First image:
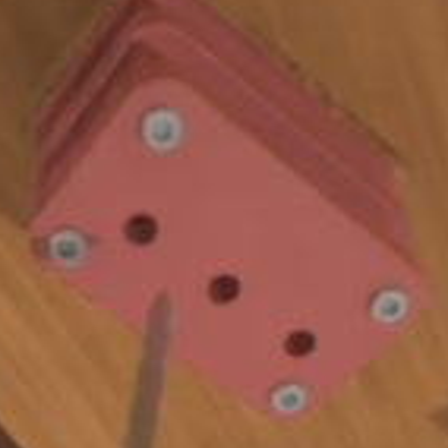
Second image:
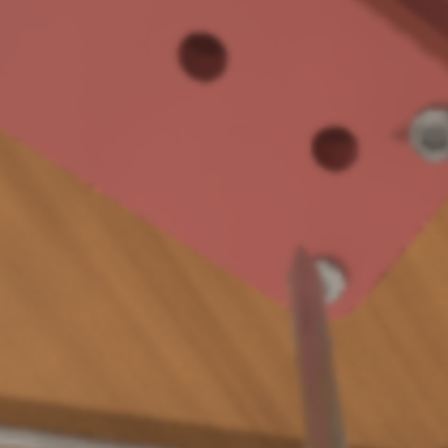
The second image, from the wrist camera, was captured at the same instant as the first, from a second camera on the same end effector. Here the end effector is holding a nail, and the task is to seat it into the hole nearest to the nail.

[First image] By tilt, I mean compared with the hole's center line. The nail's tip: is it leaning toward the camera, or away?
away
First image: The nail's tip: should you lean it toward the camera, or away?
toward
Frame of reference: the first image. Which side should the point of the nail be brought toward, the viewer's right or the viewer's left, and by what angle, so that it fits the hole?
The viewer's left, 7°
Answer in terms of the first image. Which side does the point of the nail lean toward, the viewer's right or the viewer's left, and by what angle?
The viewer's right, 7°
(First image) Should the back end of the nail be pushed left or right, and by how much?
Right, 7°
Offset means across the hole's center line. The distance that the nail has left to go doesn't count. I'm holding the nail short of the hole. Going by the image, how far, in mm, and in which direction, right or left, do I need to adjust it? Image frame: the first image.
2.8 mm, left
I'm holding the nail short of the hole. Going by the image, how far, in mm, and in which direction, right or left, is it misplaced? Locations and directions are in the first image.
2.8 mm, right
